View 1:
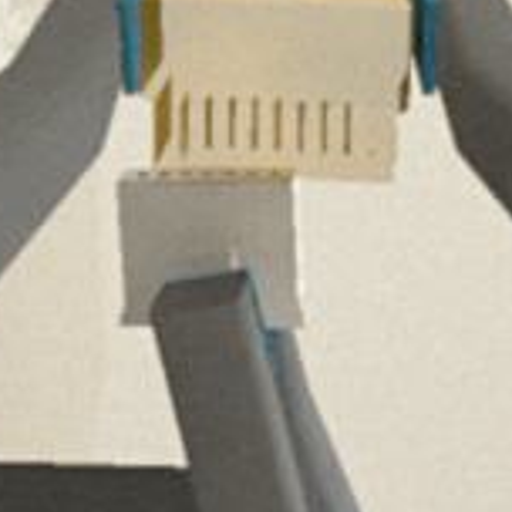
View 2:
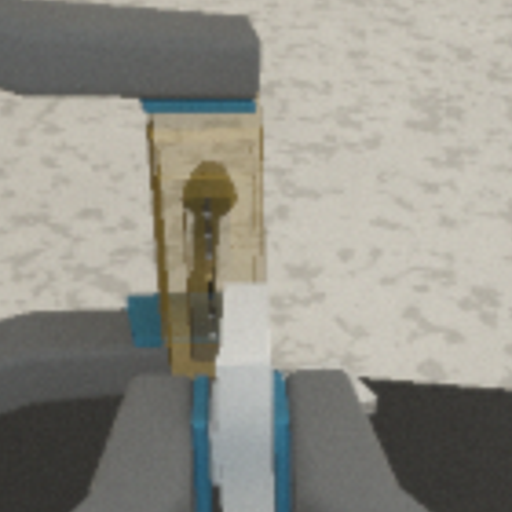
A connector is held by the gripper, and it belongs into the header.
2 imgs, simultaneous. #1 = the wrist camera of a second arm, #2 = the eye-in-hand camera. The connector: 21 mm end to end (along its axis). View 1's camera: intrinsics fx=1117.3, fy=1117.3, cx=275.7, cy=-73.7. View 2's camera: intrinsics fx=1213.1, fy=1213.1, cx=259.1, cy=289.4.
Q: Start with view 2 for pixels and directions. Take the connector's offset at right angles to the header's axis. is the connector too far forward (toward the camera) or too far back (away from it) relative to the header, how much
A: too far back, 10 mm

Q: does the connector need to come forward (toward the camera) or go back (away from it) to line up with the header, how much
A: forward, 10 mm

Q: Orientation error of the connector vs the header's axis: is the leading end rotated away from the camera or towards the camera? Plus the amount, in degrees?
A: Away, 4 deg

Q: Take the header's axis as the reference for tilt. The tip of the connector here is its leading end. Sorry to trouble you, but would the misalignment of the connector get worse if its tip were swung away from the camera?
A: Yes
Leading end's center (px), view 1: (207, 173)
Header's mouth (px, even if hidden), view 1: (277, 161)
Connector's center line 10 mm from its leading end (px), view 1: (211, 243)
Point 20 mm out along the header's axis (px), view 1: (275, 303)
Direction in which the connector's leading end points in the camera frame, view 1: [-0.05, -0.99, -0.13]
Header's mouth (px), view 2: (209, 283)
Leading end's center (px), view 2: (248, 365)
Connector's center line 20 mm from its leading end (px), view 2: (246, 457)
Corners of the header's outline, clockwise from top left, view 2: (181, 198), (229, 197), (235, 360), (191, 362)
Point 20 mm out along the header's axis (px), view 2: (209, 375)
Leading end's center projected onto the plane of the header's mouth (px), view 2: (248, 346)
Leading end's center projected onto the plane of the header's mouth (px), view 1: (207, 144)

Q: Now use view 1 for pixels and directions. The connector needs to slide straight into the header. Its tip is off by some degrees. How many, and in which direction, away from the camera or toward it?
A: 3 degrees, away from the camera.

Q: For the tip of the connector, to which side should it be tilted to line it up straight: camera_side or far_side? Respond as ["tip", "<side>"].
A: ["tip", "camera_side"]

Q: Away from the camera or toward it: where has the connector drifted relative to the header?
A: Away from it
